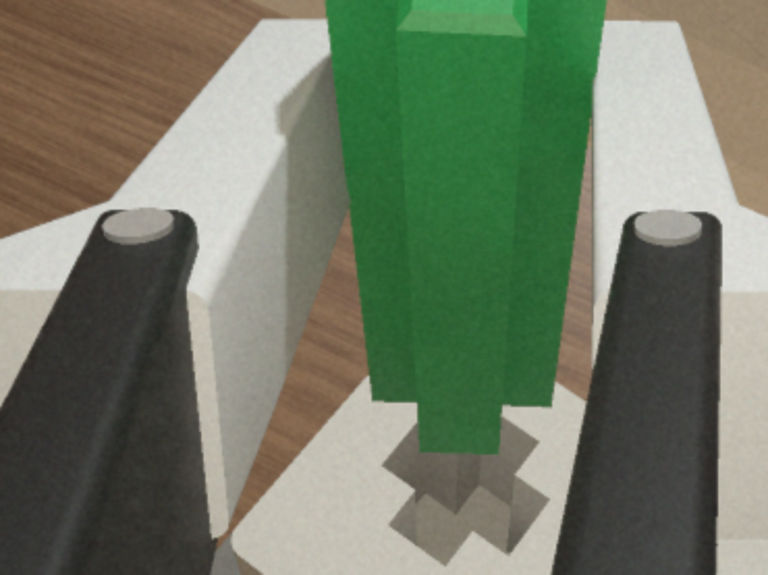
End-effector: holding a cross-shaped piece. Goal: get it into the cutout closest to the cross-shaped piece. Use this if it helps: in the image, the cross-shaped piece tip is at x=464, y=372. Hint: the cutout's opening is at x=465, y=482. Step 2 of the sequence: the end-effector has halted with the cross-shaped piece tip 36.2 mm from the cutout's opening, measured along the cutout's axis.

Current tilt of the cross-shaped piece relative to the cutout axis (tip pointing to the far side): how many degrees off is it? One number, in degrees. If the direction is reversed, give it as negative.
2
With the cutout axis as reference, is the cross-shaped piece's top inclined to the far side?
No
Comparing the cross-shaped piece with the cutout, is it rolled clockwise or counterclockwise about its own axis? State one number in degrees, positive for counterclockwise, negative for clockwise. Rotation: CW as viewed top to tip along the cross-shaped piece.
34
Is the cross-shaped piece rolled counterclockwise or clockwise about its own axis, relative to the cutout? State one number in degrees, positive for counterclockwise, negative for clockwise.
34
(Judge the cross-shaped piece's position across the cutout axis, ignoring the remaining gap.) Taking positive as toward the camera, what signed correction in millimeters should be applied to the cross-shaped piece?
+1 mm
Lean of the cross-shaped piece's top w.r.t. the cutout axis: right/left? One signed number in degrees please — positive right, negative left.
-1
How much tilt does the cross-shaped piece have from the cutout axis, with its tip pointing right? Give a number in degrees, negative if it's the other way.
1
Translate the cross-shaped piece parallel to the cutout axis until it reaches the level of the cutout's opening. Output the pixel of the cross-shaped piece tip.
x=460, y=475
